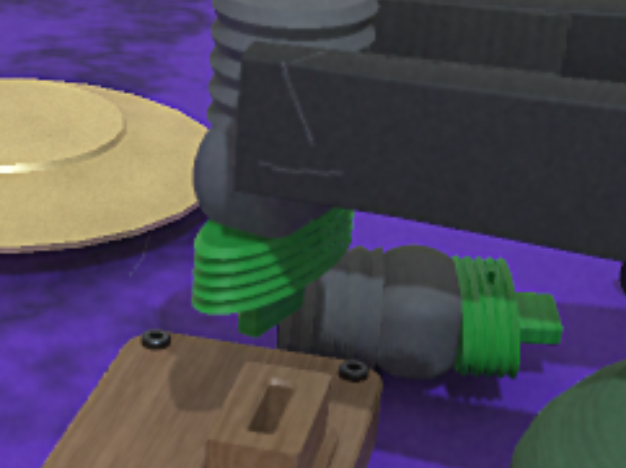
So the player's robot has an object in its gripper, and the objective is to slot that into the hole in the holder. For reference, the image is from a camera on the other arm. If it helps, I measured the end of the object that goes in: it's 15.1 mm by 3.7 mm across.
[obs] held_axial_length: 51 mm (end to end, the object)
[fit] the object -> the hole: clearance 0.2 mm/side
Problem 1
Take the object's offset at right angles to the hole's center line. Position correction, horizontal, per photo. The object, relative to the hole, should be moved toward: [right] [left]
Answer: Right

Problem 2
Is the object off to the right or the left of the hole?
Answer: It's off to the left.

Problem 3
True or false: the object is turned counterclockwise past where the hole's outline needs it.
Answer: False

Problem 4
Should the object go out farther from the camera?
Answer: No

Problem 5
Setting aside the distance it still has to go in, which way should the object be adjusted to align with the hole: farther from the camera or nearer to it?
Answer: Nearer

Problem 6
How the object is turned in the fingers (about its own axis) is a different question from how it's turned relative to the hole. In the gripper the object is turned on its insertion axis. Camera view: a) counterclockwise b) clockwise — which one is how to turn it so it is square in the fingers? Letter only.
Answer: a

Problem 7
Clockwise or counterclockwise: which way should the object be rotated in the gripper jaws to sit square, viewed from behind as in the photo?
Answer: Counterclockwise
